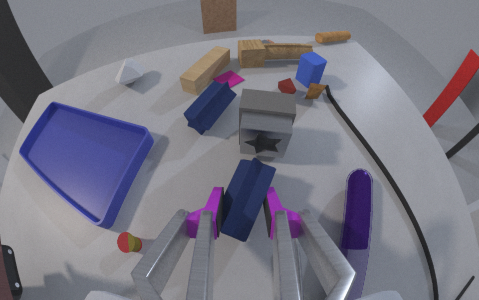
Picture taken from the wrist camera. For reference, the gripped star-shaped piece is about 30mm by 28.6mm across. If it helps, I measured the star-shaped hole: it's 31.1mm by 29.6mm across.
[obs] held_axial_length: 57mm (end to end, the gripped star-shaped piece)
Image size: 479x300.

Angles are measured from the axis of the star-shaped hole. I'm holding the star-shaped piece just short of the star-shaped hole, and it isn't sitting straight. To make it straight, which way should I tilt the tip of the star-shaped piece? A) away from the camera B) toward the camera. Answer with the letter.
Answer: A
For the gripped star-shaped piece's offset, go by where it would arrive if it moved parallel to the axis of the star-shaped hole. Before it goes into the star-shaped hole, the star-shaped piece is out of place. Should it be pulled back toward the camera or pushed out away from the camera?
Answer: Pulled back
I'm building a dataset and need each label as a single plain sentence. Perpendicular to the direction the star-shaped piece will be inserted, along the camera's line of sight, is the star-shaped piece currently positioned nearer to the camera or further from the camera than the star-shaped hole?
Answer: It is positioned further from the camera.
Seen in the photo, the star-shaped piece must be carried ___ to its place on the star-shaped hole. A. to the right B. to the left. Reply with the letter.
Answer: A
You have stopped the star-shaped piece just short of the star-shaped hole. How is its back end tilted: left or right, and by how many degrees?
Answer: Left, 17°
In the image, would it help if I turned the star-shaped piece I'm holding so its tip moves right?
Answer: No
